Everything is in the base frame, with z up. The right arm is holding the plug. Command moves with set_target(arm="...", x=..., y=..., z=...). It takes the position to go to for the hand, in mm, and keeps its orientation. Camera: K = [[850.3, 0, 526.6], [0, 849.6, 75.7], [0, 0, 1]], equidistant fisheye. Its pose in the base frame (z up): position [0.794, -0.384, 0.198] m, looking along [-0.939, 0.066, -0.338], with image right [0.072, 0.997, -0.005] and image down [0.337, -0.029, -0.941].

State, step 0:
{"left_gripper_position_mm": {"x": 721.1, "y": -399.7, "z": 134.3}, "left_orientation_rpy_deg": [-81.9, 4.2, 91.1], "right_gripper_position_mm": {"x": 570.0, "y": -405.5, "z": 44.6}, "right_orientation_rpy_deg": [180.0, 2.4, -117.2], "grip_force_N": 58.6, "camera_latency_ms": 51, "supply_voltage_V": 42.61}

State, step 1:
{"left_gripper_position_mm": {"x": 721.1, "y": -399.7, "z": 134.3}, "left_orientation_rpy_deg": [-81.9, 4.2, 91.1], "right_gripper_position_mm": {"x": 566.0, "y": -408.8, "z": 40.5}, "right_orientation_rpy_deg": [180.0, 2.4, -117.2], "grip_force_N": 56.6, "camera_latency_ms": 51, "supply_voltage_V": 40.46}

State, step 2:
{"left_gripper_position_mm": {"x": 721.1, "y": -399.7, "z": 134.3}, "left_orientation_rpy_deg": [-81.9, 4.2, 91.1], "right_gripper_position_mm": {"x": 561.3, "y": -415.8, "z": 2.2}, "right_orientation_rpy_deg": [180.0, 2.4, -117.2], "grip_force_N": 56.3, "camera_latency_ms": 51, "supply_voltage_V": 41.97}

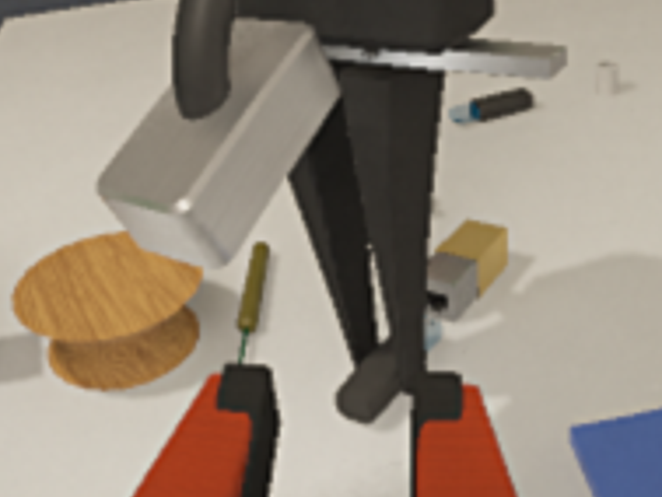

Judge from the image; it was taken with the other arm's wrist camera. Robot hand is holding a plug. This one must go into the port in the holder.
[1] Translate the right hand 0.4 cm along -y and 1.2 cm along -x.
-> set_target(arm="right", x=549.3, y=-419.8, z=2.2)
